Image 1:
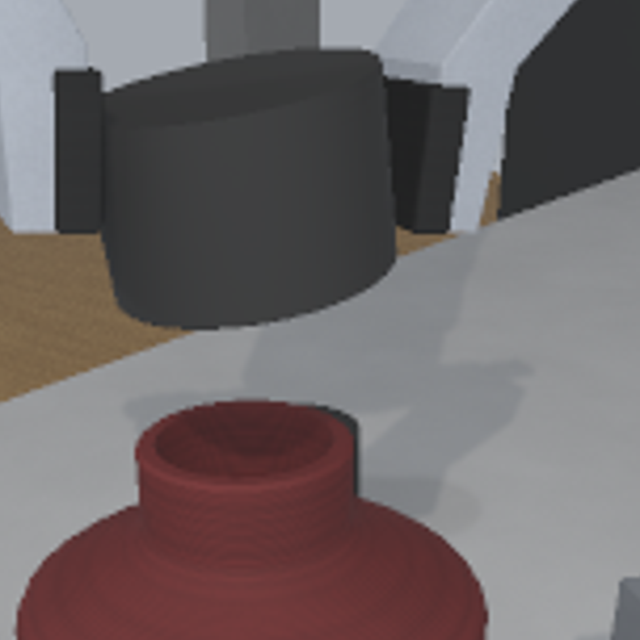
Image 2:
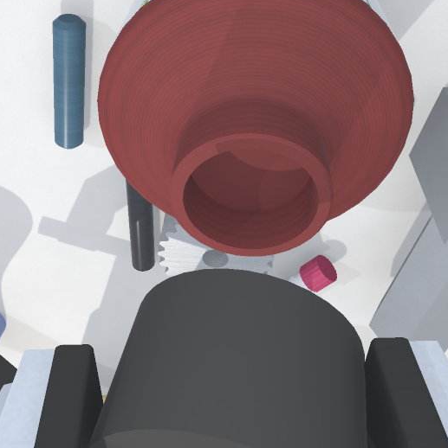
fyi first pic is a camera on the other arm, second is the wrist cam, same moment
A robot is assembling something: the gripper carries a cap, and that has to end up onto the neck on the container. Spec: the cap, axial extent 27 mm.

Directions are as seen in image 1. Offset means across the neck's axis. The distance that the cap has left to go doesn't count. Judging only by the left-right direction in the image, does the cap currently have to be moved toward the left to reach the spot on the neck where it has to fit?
Yes
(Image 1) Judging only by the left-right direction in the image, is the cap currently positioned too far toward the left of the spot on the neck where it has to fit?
No
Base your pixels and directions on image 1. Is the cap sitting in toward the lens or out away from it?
in
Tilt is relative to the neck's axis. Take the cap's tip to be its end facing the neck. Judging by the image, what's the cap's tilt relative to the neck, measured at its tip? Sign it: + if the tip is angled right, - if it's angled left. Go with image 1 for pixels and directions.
7°
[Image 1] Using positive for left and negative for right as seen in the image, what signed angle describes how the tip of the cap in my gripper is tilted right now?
-7°
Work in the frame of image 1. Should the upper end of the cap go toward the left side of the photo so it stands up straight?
No
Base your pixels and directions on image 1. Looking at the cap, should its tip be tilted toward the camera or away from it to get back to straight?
toward
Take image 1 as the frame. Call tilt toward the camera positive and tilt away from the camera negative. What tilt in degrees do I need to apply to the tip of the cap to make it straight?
+4°
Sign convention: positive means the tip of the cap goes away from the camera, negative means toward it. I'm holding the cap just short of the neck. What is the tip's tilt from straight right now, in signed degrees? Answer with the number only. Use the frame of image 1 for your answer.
4
